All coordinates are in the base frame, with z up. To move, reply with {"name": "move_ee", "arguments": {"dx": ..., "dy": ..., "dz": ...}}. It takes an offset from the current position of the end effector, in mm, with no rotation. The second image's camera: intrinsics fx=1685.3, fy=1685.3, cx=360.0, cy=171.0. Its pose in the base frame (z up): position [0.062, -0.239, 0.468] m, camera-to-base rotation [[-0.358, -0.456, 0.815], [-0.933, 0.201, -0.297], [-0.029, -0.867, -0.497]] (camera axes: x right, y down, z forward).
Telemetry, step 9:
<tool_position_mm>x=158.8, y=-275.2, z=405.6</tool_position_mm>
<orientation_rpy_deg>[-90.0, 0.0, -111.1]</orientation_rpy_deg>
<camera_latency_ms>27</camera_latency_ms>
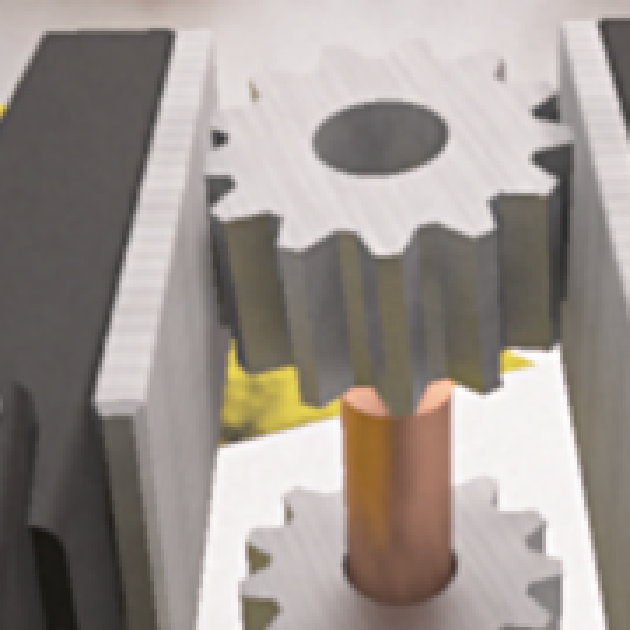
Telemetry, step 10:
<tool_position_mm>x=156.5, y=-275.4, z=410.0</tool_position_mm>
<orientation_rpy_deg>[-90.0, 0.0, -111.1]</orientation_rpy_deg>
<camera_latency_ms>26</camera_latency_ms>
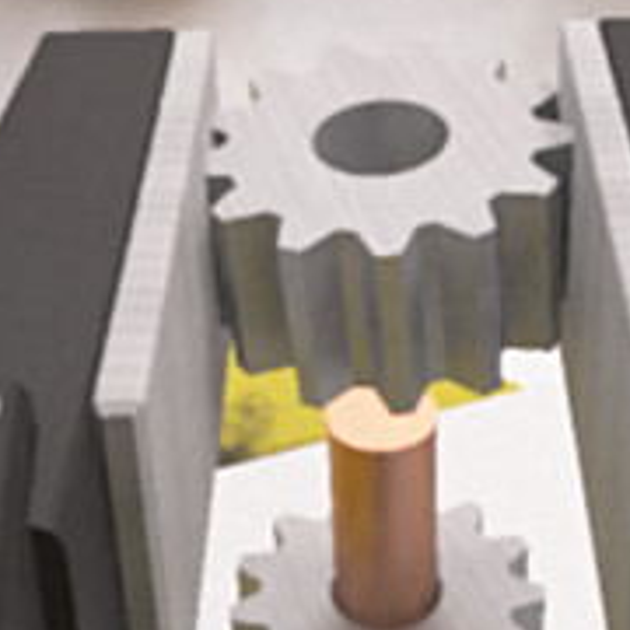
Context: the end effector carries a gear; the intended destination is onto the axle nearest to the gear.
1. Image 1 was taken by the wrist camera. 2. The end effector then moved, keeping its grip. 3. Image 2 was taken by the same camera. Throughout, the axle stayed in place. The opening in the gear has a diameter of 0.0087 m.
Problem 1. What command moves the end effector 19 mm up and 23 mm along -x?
{"name": "move_ee", "arguments": {"dx": -23.0, "dy": 0.0, "dz": 19.0}}
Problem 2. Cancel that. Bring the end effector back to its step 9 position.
{"name": "move_ee", "arguments": {"dx": 2.3, "dy": 0.2, "dz": -4.4}}
